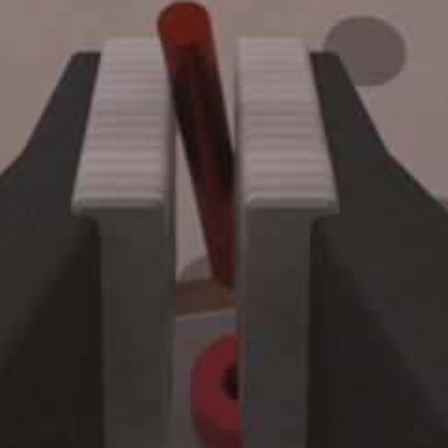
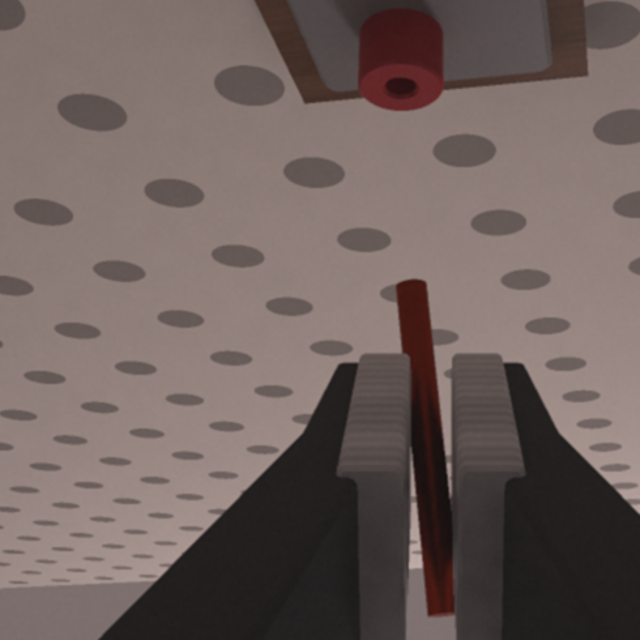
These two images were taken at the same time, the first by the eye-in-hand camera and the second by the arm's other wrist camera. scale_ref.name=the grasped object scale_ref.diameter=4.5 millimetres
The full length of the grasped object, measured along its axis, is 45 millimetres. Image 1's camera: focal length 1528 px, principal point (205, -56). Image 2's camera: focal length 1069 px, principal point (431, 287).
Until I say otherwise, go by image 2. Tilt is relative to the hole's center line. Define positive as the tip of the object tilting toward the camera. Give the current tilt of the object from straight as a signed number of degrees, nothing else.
2

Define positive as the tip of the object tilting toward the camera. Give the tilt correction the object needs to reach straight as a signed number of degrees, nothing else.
-2

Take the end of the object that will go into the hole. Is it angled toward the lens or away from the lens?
Toward the lens

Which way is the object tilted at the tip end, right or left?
Left

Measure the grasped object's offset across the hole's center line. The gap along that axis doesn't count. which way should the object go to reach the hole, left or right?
left

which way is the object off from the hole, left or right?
right
